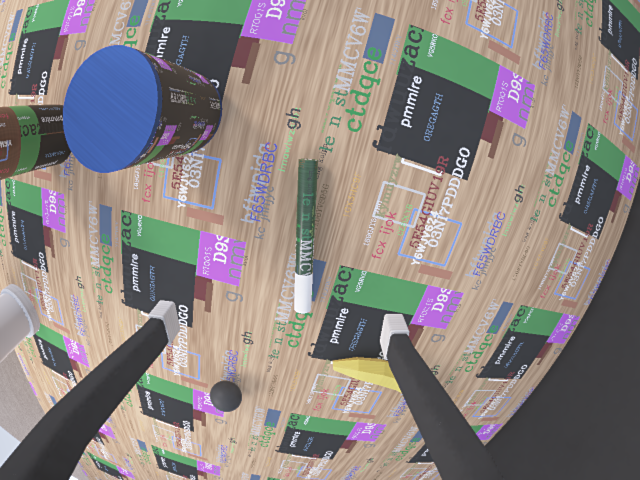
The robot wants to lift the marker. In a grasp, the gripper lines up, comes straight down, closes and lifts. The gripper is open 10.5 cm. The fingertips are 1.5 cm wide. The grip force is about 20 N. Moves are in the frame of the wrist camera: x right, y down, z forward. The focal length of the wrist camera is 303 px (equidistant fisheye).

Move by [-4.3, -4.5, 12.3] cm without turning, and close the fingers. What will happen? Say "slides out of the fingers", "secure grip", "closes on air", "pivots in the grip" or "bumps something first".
bumps something first
